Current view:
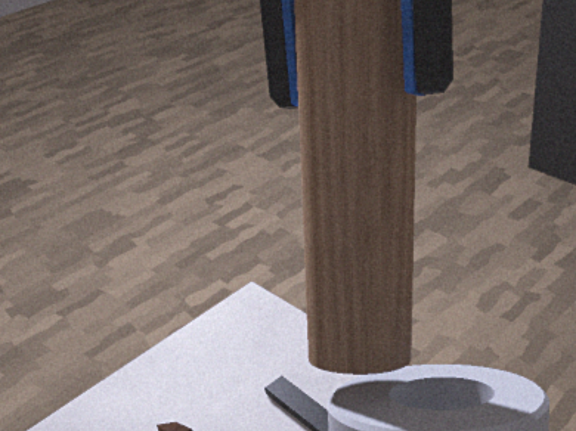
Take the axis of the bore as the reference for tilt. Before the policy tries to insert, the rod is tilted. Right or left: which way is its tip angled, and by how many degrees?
Left, 2 degrees

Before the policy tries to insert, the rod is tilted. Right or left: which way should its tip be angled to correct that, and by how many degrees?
Right, 2 degrees

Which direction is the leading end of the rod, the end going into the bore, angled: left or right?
left

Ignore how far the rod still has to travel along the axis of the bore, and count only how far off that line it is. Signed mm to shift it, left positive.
-17 mm

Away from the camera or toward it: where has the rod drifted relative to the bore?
Away from it

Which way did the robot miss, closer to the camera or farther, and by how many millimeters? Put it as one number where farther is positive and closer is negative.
+4 mm

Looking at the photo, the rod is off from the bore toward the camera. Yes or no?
No

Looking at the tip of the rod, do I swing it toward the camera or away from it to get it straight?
Toward

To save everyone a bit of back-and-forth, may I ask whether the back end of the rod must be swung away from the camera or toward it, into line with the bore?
Away
